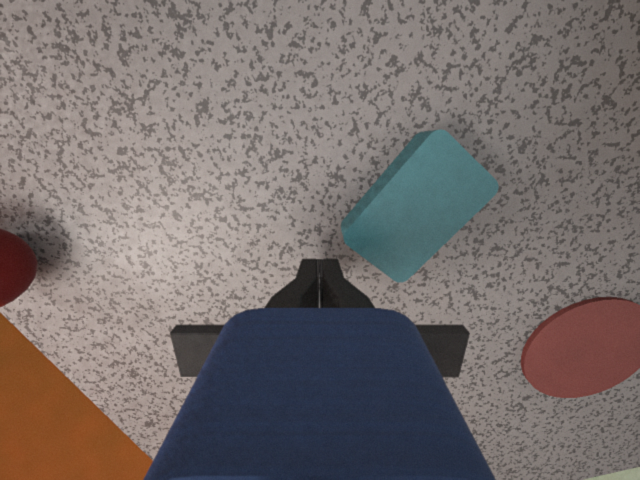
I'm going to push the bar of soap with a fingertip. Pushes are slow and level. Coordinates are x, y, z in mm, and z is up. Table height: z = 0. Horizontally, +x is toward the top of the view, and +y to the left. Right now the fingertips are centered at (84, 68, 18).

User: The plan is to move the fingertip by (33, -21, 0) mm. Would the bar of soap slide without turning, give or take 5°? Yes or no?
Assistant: No
